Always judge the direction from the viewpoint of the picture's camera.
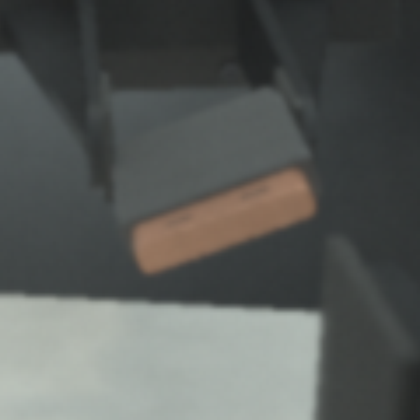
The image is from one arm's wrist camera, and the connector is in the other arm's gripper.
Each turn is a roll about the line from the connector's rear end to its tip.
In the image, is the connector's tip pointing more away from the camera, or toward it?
toward
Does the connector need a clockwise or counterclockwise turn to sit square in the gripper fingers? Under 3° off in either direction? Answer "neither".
clockwise
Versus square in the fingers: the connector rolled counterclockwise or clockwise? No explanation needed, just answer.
counterclockwise
